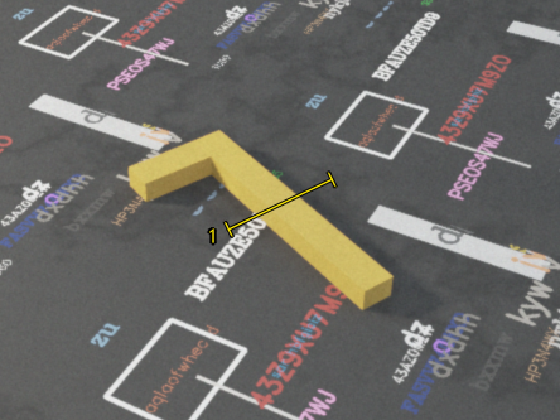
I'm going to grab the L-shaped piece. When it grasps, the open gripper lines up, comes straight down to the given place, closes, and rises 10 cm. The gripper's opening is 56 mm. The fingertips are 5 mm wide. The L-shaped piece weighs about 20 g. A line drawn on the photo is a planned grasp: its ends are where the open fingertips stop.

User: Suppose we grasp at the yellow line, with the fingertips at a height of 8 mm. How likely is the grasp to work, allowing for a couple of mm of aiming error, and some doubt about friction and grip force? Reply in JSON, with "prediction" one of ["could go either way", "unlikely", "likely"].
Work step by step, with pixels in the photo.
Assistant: Open fingertips: (228, 229) and (332, 179)
Way in: clear.
The fingers overlap it by 3 mm from their tips.
Width at the pads: 14 mm
Once gripped, the pads press on it head-on.
Weight: about 20 g
Center of mass: (258, 203), 10 mm horizontally from the middle of where it's gripped
The pads can hold that.
Answer: {"prediction": "likely"}
